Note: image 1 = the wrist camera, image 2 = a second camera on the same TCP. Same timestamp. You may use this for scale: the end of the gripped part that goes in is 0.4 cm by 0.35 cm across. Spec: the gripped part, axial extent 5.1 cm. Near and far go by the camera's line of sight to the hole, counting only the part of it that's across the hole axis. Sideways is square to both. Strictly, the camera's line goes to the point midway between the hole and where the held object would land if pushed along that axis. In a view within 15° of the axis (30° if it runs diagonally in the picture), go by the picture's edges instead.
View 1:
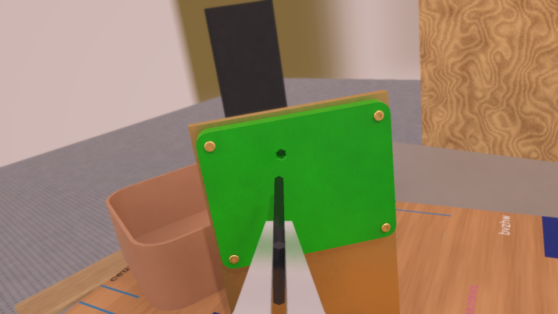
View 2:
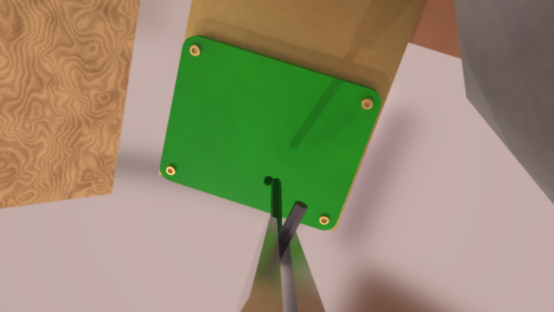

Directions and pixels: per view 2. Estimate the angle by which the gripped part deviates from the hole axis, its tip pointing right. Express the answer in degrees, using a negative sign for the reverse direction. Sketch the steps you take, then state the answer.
Tip at [276, 182]
20 mm back along its center line: [276, 205]
If it were straight, that would be at [268, 203]
The difference has a component of 8.3 px right
At about 2.85 px/mm, that's 8.3 / 2.85 = 2.9 mm
Its tail end leans asin(2.9 / 20) = 8° that way, so its tip points left
Answer: -8

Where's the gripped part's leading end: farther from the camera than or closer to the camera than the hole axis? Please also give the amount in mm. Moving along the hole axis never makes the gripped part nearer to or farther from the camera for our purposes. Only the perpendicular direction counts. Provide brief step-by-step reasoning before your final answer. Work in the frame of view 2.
View 2: tip at [276, 182], hole at [268, 180]
View 1: tip at [279, 180], hole at [281, 154]
Let g be the gap along the axis, d the offset away from view 2's camera, and s the offset to the right in view 2
s ≈ 3.1 mm
In view 2 it looks -0.7 mm out along the axis: 0.41 g + 0.91 d - 0.02 s = -0.7
In view 1 it looks 8.7 mm out along the axis: 0.35 g - 0.88 d - 0.32 s = 8.7
Solving: g = 12.2 mm, d = -6.2 mm
Answer: Closer, 6.2 mm
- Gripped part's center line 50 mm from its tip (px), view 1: [279, 253]
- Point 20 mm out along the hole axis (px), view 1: [289, 172]
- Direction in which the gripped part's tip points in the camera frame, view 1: [0.00, -0.36, 0.93]
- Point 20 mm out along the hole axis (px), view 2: [260, 200]
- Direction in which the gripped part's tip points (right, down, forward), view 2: [0.00, -0.36, 0.93]
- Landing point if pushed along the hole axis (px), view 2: [280, 171]
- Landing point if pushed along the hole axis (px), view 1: [274, 169]

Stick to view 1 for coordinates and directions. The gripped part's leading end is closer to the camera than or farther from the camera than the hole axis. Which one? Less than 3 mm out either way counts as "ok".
Farther

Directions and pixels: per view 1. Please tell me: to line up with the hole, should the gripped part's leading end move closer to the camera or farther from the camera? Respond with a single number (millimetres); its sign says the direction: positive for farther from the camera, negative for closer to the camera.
-5.0
